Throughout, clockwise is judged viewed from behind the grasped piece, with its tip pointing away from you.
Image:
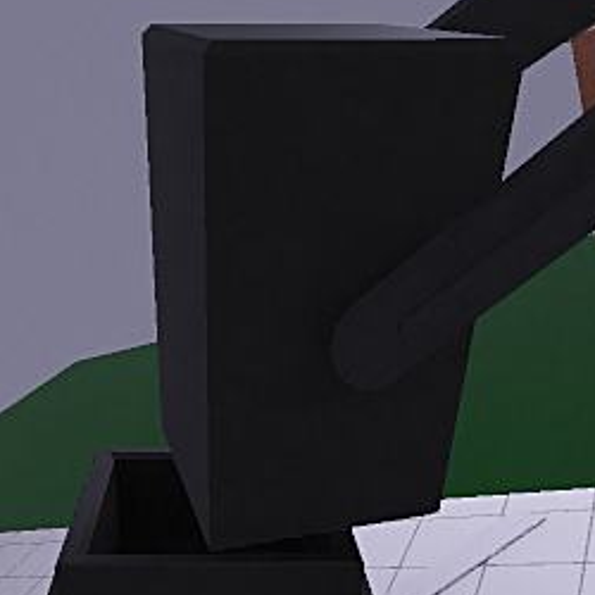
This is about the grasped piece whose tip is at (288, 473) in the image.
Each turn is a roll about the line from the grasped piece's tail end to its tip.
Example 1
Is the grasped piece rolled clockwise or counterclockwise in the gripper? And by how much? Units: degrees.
Clockwise, 15 degrees
